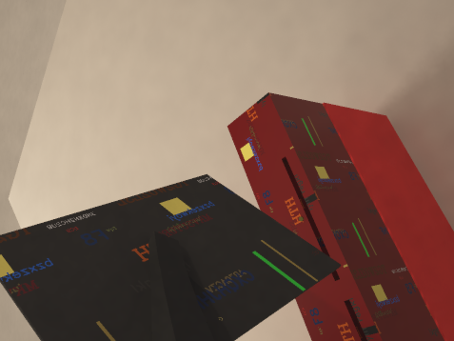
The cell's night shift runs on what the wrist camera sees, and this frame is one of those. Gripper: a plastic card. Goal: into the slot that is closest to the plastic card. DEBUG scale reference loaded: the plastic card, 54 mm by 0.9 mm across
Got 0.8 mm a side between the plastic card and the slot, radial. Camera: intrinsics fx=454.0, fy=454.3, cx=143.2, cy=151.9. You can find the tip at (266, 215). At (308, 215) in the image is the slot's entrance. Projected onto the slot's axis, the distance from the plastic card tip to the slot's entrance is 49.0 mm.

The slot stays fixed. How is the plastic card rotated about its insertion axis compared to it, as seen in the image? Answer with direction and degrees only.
counterclockwise 32.2 degrees

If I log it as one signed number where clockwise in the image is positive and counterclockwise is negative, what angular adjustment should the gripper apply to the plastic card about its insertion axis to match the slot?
32.2°

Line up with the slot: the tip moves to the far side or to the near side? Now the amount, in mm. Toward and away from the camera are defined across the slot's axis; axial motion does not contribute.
17.4 mm to the far side

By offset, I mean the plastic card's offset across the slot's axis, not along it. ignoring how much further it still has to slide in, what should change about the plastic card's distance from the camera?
make it farther

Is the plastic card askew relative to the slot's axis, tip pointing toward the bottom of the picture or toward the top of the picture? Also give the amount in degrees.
13.2° up

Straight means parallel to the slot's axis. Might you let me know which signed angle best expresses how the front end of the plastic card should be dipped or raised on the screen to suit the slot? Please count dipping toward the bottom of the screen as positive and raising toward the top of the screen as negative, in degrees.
+13.2°

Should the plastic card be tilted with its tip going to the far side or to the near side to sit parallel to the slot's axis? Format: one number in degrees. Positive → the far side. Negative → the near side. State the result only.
-3.1

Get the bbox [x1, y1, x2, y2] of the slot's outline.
[281, 156, 340, 281]

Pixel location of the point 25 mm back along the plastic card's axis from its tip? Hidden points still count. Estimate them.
(217, 236)

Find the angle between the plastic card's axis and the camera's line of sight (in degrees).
37.9

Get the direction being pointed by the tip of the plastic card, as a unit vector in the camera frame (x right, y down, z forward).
[0.75, -0.16, 0.65]

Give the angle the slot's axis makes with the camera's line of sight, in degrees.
34.2

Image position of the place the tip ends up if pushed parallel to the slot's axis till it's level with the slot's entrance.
(347, 212)
